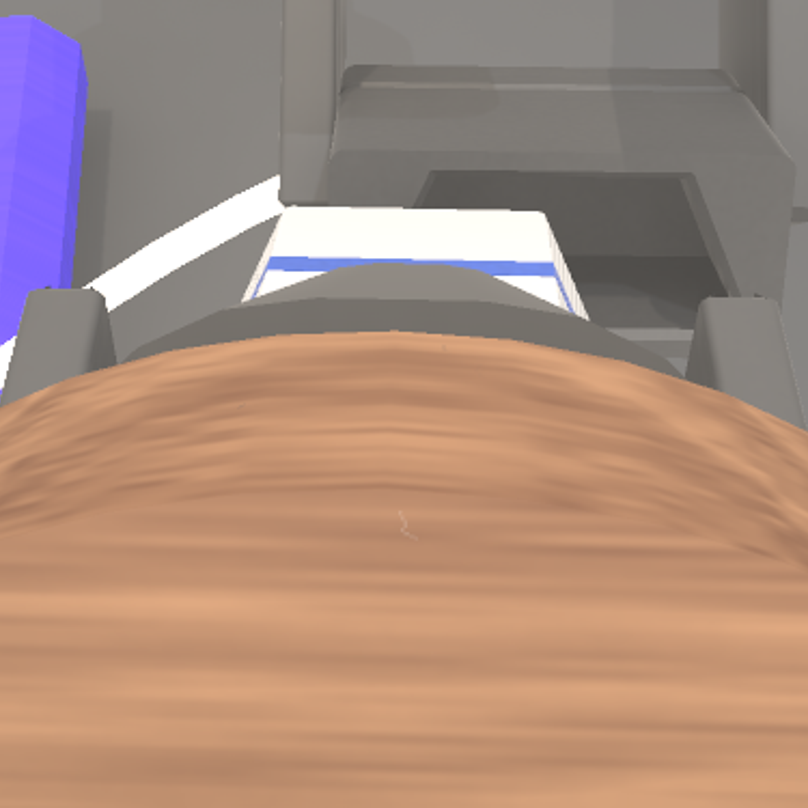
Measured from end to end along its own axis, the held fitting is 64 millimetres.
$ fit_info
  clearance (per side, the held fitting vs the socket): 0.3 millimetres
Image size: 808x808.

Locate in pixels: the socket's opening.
(558,257)
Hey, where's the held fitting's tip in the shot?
(413,281)
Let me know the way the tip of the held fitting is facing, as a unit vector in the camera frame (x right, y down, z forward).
[0.02, -0.34, 0.94]
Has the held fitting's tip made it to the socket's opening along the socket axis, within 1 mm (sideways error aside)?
No
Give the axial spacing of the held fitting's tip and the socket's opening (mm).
6 mm
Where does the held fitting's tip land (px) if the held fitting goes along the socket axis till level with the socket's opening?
(413,251)
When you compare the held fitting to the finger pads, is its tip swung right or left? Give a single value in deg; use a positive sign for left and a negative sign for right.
-1
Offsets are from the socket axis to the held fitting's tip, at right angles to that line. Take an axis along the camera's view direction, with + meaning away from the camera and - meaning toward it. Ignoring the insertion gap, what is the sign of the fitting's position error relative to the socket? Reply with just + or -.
-
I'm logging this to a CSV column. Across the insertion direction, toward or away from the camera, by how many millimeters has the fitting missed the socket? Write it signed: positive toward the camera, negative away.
2
